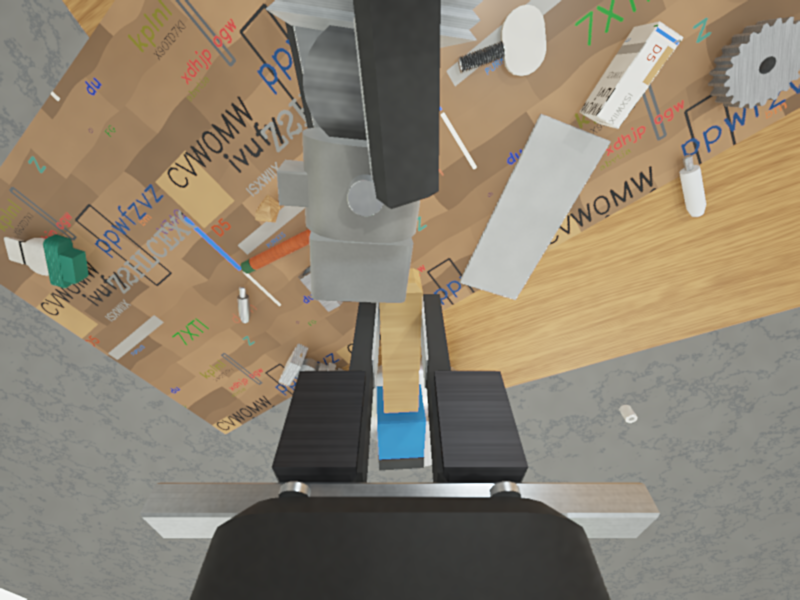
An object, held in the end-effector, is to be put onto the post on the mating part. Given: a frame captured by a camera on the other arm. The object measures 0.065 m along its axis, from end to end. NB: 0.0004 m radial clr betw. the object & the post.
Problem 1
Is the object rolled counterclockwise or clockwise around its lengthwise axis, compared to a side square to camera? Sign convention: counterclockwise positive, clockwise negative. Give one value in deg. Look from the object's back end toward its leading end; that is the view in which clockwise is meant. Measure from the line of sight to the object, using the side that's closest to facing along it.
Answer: 2
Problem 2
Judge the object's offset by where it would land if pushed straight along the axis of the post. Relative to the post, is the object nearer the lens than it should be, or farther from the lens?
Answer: Nearer
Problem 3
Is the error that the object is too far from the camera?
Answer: No
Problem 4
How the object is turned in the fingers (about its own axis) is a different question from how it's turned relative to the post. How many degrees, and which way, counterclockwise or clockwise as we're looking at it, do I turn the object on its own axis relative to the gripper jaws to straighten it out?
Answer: 25 degrees counterclockwise
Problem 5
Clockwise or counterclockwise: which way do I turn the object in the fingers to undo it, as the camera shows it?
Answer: counterclockwise
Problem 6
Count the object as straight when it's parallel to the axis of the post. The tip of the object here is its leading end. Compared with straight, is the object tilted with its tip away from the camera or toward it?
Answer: It's tilted with its tip toward the camera.
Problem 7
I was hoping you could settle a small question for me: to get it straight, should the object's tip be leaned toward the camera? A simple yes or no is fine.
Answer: No
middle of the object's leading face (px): (358, 278)
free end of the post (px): (399, 275)
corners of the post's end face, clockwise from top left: (385, 269), (412, 268), (415, 283), (385, 284)
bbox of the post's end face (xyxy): [385, 268, 415, 284]
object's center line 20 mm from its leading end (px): (362, 206)
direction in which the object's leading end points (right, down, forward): [-0.11, 0.84, 0.54]
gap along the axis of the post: 4 mm
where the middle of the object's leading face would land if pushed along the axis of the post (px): (359, 291)
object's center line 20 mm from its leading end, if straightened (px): (353, 206)
